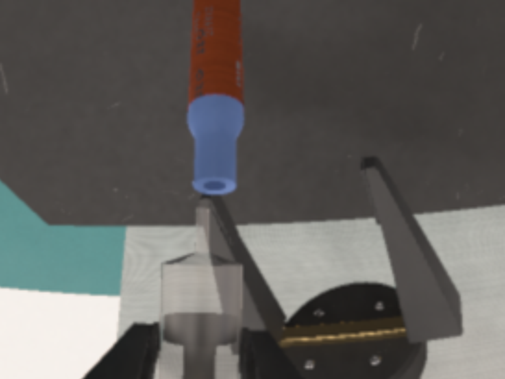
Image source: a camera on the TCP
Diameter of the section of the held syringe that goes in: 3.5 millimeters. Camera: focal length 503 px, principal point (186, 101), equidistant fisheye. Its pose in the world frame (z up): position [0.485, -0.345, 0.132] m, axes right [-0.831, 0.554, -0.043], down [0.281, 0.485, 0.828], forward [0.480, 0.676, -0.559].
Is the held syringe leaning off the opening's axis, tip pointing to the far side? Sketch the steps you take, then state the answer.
If it were straight, the held syringe would be seen about 68° from end-on
It's seen about 86° from end-on
Its back end leans 86 - 68 = 18° to the far side, so its tip points to the near side
=> no
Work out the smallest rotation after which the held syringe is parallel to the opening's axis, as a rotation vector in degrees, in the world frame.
[15, -9, 0]
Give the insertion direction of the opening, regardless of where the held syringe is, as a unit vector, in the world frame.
[0.00, 0.00, -1.00]
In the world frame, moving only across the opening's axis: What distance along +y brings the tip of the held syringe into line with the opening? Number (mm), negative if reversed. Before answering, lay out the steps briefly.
Move right ≈ 2.7 mm, along [-0.85, 0.53, 0.00]
Move to the far side ≈ -6.8 mm, along [0.53, 0.85, 0.00]
y: 2.7 × 0.53 + -6.8 × 0.85 = -4.3 mm
=> -4.3
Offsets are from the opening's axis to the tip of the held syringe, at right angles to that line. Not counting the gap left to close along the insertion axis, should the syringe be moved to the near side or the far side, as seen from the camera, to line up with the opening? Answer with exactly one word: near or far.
near
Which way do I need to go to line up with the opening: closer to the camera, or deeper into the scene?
Closer to the camera.
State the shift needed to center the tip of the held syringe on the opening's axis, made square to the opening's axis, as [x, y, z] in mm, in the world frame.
[-5.9, -4.3, 0.0]
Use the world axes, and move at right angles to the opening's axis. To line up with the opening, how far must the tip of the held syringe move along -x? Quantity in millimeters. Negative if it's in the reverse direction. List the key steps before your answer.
Move right ≈ 2.7 mm, along [-0.85, 0.53, 0.00]
Move to the far side ≈ -6.8 mm, along [0.53, 0.85, 0.00]
x: 2.7 × -0.85 + -6.8 × 0.53 = -5.9 mm
=> +5.9
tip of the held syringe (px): (203, 208)
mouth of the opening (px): (214, 186)
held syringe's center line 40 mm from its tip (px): (199, 364)
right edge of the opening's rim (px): (226, 186)
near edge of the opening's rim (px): (214, 181)
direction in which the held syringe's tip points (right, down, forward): [0.02, -0.96, 0.28]
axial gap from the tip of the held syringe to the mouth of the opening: 3.2 mm
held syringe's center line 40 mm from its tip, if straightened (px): (197, 368)
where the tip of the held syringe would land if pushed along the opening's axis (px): (203, 196)
